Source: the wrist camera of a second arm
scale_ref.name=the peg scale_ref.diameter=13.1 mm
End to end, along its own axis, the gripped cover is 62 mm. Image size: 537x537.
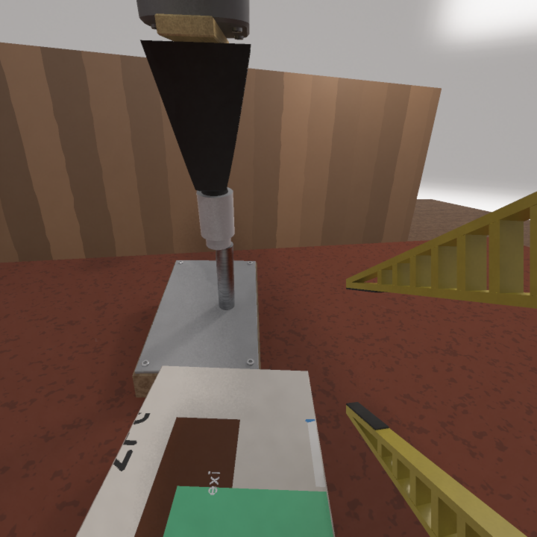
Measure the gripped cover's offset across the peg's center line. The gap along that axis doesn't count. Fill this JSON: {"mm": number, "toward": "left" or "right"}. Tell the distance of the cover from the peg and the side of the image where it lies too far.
{"mm": 4, "toward": "left"}

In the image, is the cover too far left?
Yes
